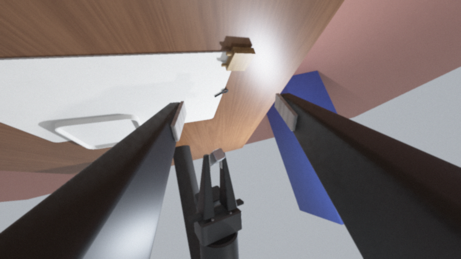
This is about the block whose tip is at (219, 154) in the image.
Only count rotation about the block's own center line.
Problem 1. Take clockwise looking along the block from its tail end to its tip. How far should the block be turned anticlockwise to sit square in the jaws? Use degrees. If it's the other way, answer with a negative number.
12
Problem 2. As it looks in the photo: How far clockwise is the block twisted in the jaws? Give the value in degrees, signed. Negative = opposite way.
-12
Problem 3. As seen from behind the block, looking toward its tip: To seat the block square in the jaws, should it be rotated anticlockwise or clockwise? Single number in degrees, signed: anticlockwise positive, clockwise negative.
12
